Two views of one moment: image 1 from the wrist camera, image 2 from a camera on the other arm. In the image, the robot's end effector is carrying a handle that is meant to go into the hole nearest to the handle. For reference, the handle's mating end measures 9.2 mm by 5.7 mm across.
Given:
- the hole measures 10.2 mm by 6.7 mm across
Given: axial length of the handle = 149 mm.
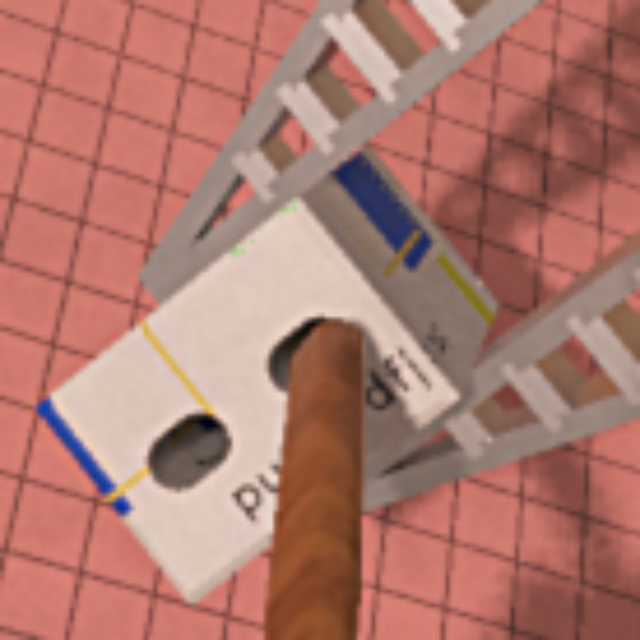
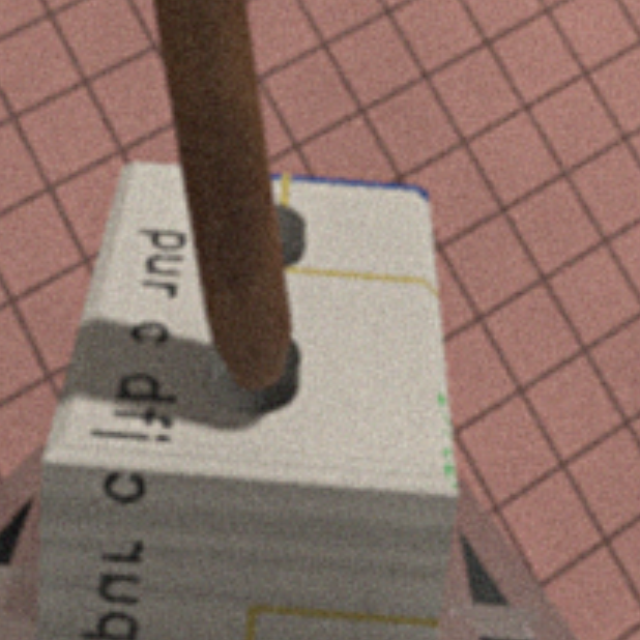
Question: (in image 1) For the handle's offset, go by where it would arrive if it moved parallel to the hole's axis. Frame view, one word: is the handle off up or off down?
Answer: up
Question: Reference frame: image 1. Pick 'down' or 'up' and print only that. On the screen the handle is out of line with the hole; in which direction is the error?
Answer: up
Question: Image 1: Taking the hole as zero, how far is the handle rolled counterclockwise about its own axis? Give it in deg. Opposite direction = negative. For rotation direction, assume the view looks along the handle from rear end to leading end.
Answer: 13
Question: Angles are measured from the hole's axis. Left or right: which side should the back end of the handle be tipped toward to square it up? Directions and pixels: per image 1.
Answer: Left
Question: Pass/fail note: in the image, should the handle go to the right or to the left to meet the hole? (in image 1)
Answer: To the left
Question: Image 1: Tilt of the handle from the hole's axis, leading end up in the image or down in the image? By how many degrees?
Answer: 9° up
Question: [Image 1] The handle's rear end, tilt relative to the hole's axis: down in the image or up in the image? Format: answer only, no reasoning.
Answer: down
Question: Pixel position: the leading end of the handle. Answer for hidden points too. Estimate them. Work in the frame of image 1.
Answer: (327, 343)
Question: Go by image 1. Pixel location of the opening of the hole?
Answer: (309, 356)
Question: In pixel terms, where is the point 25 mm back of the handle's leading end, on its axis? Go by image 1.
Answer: (322, 430)
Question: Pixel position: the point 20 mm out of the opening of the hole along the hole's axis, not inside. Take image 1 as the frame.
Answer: (278, 394)
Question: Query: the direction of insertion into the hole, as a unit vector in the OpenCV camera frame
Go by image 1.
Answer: [0.16, -0.05, 0.99]
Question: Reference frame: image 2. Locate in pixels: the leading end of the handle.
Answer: (255, 364)
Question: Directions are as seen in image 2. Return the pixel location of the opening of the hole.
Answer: (254, 367)
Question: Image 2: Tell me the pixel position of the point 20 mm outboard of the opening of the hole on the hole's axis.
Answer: (274, 124)
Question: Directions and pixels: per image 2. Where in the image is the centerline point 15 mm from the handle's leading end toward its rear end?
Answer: (226, 179)
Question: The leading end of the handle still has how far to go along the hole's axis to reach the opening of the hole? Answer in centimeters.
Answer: 0.3 cm
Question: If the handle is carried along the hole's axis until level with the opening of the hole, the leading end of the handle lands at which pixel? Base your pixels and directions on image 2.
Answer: (252, 395)
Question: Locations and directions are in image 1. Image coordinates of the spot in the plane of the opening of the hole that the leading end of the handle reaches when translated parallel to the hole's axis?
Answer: (330, 339)
